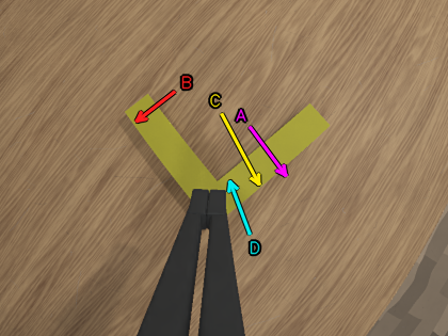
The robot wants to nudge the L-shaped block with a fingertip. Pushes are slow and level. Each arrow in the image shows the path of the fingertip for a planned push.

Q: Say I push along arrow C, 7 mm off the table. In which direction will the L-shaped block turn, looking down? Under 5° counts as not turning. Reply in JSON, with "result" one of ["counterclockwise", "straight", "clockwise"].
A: {"result": "clockwise"}
